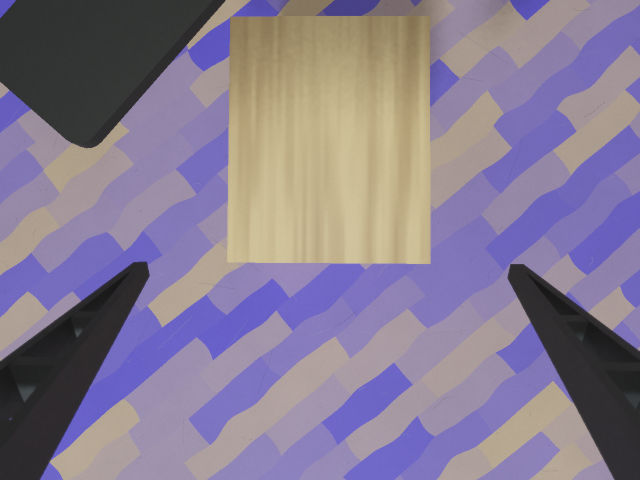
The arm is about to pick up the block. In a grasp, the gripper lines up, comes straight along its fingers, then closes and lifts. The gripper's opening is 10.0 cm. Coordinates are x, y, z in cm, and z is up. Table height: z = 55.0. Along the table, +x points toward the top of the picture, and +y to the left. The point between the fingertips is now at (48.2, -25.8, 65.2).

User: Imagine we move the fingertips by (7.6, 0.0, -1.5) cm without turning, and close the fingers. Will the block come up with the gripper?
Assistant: No
